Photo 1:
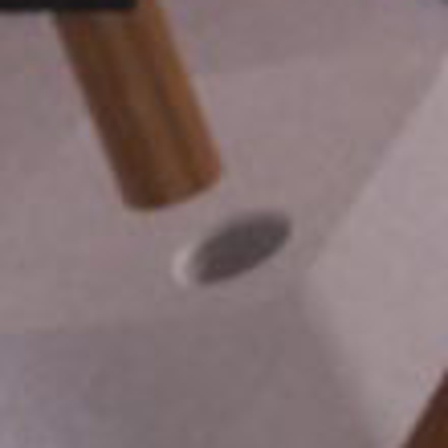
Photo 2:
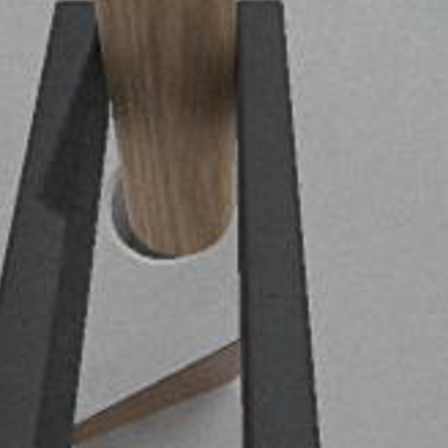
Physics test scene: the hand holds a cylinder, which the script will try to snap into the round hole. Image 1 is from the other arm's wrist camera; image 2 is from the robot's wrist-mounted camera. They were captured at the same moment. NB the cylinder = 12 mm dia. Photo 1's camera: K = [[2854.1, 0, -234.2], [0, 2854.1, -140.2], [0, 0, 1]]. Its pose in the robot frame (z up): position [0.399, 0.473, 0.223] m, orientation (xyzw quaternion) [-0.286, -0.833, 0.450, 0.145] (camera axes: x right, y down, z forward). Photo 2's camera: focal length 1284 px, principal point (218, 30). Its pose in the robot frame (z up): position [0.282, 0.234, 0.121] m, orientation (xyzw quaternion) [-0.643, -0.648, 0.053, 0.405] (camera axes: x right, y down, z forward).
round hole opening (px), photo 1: (231, 246)
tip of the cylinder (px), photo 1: (173, 185)
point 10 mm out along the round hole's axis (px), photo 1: (196, 175)
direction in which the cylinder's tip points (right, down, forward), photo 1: [0.37, 0.91, 0.21]
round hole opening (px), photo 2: (164, 204)
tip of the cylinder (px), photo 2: (180, 206)
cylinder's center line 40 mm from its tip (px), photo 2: (166, 16)
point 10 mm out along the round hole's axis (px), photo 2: (161, 177)
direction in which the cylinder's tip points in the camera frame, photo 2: [0.00, 0.53, 0.85]
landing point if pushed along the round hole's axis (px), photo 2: (182, 237)
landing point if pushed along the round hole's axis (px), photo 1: (215, 270)
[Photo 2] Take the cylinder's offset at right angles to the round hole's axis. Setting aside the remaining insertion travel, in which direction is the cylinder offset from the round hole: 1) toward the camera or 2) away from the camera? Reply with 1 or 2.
1
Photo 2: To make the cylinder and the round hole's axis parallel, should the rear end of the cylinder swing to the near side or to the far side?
near side
